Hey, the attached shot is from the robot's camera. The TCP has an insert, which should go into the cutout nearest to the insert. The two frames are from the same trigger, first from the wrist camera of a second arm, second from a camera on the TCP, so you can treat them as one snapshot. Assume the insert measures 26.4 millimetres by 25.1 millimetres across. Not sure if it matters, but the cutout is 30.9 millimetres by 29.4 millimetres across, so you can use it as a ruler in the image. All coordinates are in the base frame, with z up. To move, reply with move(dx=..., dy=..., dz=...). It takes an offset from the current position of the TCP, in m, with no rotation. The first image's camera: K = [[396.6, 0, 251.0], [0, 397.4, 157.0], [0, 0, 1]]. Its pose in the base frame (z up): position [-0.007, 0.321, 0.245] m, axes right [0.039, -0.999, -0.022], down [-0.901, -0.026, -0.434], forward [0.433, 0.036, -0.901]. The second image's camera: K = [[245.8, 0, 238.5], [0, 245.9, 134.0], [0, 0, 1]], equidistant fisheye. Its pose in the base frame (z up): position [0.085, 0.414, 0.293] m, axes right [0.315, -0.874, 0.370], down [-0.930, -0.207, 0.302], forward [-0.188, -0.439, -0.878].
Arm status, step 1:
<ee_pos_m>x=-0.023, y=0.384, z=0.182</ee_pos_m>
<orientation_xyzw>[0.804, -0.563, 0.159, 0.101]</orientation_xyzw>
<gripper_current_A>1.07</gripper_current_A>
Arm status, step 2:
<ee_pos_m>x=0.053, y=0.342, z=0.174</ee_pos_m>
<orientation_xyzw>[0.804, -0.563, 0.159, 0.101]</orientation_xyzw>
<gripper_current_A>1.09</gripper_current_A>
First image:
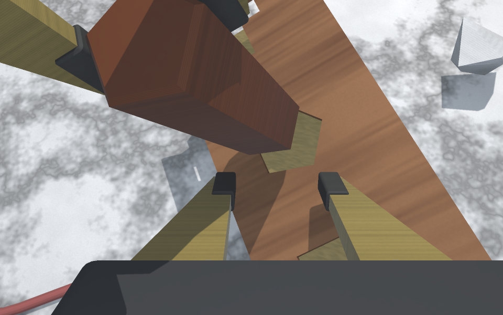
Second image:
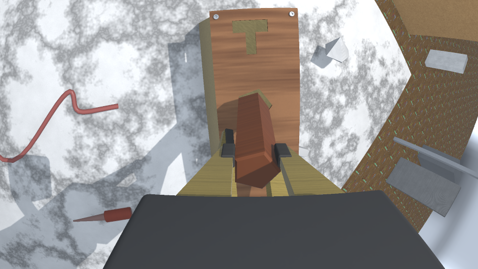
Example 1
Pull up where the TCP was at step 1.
x=-0.023, y=0.384, z=0.182

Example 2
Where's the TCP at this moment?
x=0.053, y=0.342, z=0.174

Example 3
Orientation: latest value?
[0.804, -0.563, 0.159, 0.101]

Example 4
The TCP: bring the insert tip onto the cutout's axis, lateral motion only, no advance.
move(dx=-0.002, dy=-0.003, dz=0.001)
